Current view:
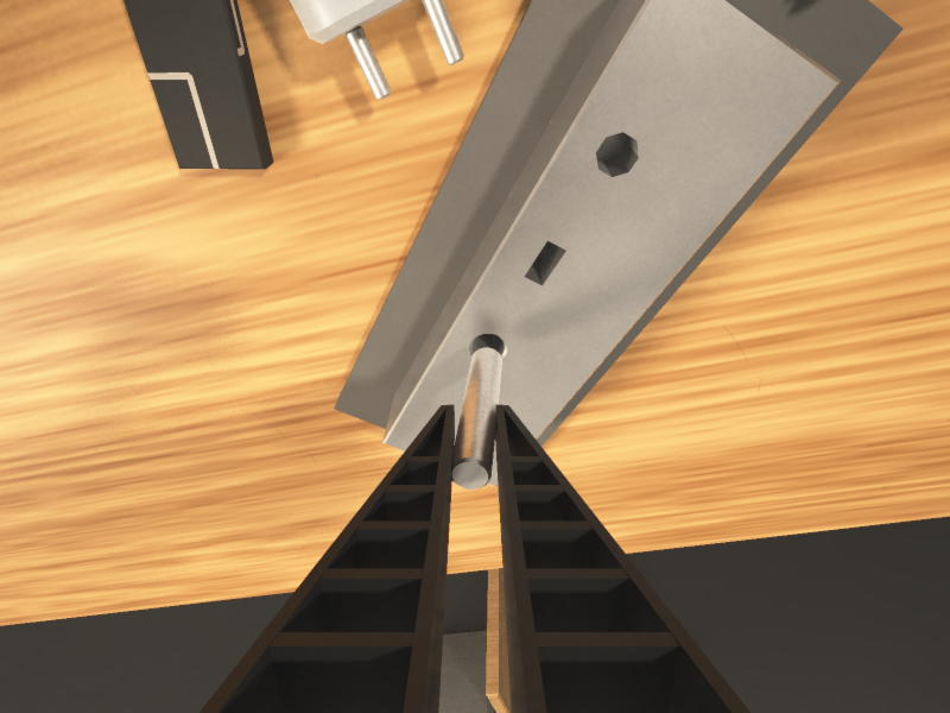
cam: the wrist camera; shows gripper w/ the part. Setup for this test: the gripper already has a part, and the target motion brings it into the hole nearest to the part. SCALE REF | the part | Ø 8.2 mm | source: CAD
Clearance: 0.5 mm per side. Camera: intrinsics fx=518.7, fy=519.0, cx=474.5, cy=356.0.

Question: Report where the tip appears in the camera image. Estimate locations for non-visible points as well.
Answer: (487, 360)

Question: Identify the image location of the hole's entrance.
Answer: (488, 348)

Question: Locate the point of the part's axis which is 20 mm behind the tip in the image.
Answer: (480, 403)

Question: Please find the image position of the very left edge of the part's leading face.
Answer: (474, 359)

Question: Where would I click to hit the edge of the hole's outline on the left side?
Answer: (471, 348)

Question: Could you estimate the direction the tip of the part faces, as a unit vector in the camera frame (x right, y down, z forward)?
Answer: [0.09, -0.50, 0.86]

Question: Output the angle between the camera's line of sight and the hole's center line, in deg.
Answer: 35

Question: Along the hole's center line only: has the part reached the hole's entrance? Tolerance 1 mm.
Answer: No

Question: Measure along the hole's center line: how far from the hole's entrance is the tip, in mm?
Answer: 7.7 mm

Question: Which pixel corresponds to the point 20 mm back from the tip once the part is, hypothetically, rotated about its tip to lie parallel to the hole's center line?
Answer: (485, 410)

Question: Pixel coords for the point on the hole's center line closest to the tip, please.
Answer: (487, 365)

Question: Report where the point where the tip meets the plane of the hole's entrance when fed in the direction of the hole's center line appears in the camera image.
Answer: (487, 343)

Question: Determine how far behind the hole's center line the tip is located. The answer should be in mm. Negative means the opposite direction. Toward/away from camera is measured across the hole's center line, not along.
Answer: -1.8

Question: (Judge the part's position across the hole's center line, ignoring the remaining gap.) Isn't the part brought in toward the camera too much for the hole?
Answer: Yes

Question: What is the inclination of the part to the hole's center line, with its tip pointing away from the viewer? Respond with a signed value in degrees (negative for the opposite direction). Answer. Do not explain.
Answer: 6

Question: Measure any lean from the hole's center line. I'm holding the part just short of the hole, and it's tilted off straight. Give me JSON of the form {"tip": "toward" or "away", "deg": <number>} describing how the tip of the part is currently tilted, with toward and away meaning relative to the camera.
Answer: {"tip": "away", "deg": 6}

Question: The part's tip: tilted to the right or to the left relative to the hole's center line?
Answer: Right

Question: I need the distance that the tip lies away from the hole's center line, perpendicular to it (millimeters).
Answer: 1.8
